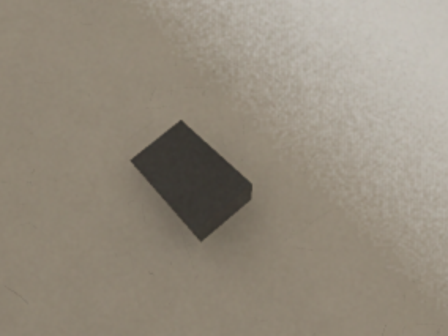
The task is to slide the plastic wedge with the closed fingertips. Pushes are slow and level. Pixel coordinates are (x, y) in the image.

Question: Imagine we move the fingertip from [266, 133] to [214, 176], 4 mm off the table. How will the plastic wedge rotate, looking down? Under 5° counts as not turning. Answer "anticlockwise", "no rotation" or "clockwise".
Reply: no rotation
